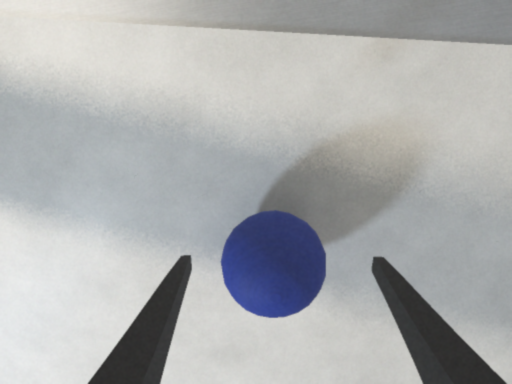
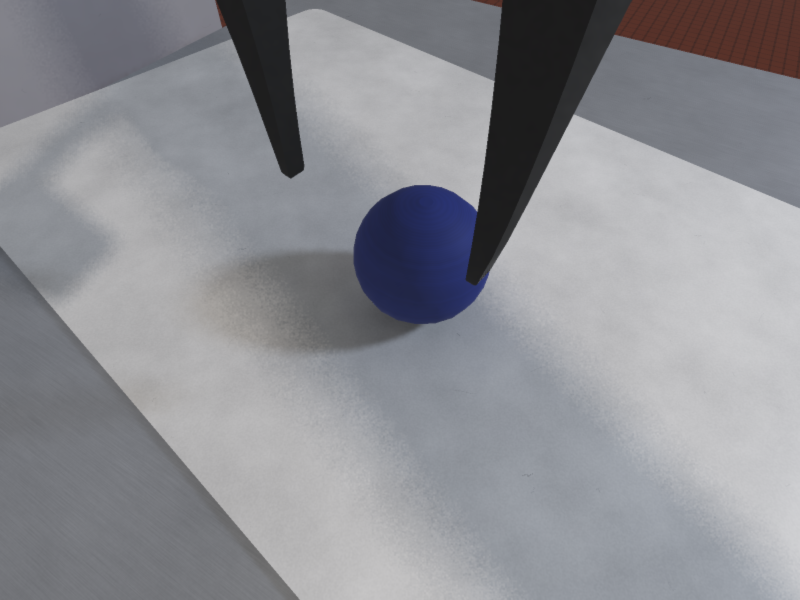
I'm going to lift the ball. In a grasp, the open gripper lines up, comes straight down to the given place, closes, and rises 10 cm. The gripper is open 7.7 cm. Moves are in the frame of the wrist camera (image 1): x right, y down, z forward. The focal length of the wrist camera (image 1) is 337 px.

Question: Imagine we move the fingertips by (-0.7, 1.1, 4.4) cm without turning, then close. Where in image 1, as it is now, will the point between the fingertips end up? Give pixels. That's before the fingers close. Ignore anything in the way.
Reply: (262, 264)

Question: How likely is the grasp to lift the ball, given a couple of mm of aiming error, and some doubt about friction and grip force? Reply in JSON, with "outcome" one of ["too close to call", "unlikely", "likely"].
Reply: {"outcome": "likely"}

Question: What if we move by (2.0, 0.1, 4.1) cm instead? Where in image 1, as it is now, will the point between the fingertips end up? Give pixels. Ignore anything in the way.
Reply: (313, 249)

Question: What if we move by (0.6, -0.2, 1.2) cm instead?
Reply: (292, 252)

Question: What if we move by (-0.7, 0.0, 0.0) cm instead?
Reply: (266, 262)

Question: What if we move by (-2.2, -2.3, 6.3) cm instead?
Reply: (238, 203)

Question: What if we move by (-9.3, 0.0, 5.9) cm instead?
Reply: (119, 241)

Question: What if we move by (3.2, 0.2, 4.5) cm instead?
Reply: (332, 248)

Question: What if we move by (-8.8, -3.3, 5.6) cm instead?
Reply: (125, 186)
